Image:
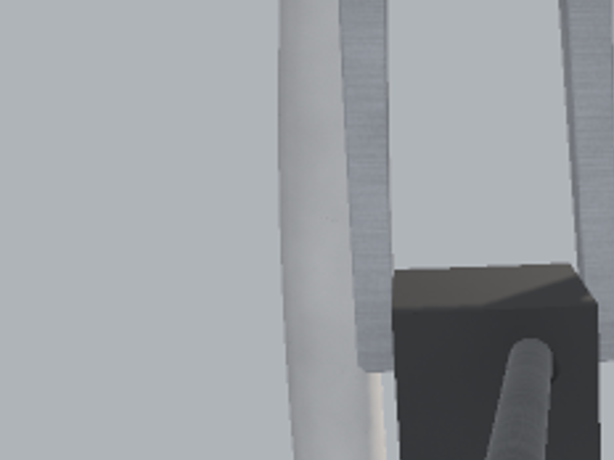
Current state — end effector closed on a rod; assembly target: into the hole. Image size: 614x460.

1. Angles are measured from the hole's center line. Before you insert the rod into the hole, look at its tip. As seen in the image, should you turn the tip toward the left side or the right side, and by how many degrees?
The left side, 7 degrees
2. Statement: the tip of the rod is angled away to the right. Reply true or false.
true
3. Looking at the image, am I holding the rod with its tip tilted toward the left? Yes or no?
No
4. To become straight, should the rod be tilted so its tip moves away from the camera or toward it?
It should be tilted so its tip moves toward the camera.
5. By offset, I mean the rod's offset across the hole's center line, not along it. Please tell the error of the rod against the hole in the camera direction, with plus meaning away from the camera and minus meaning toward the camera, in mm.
-2.1 mm
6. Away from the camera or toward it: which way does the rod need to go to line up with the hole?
away
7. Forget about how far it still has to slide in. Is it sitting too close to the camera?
Yes
